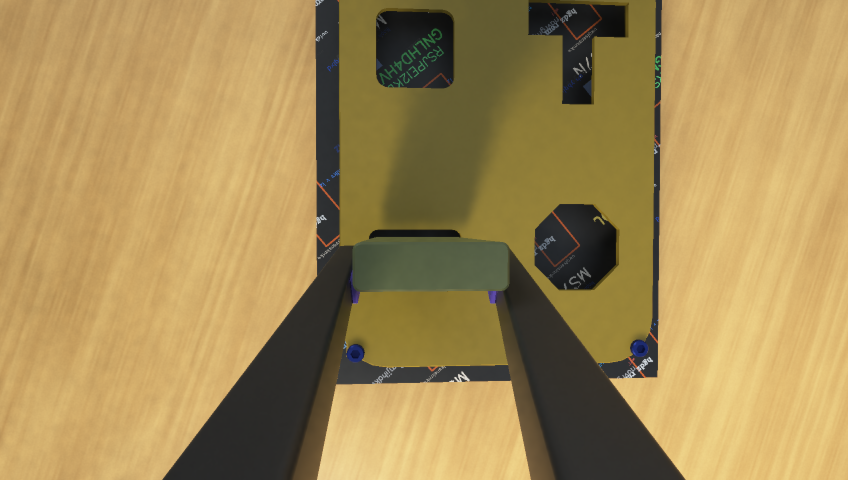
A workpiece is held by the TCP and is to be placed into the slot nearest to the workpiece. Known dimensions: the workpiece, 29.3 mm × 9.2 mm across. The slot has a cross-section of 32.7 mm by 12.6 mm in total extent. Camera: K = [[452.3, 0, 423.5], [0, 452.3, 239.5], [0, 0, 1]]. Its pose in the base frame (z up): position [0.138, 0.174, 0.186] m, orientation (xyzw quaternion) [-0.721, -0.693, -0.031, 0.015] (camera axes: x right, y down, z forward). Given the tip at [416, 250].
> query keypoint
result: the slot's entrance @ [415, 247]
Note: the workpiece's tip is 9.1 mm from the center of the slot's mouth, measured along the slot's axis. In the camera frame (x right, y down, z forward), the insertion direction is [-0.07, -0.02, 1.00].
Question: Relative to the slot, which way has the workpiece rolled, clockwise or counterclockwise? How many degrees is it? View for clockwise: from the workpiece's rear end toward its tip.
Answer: 0°
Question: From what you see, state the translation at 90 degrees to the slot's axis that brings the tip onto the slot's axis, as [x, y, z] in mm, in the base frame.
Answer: [-0.8, 0.0, 0.0]
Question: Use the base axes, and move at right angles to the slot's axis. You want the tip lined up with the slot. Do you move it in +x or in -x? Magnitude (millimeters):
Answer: 0.8 mm -x
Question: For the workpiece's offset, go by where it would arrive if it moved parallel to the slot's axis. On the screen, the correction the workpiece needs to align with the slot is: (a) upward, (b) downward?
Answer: (a) upward
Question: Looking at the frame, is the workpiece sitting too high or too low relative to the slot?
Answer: Too low
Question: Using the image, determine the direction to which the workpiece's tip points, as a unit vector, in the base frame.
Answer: [0.00, 0.01, -1.00]
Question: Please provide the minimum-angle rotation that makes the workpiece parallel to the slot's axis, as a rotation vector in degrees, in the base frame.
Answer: [0, 0, 0]
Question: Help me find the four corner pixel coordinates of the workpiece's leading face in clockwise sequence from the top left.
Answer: [373, 238], [459, 238], [459, 263], [373, 263]
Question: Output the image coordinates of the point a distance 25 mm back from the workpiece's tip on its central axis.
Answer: [420, 254]
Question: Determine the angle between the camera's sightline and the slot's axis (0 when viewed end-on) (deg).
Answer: 3
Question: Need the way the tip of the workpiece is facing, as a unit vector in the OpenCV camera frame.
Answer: [-0.06, -0.02, 1.00]
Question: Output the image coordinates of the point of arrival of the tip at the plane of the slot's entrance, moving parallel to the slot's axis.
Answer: [415, 249]
